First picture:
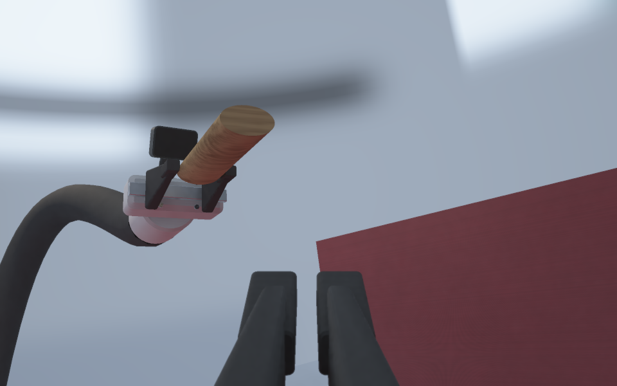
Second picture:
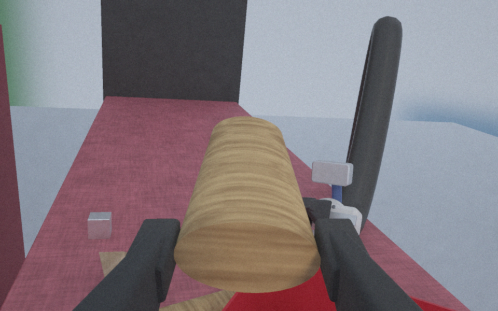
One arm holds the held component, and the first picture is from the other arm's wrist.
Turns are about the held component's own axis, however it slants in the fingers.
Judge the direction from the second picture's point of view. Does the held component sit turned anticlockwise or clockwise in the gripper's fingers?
Clockwise
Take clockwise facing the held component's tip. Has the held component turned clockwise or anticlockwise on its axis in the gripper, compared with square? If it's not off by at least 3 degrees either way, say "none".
Anticlockwise
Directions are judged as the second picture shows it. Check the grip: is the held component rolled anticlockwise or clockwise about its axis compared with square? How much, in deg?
5 degrees clockwise
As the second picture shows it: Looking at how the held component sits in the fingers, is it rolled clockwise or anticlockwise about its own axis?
Clockwise
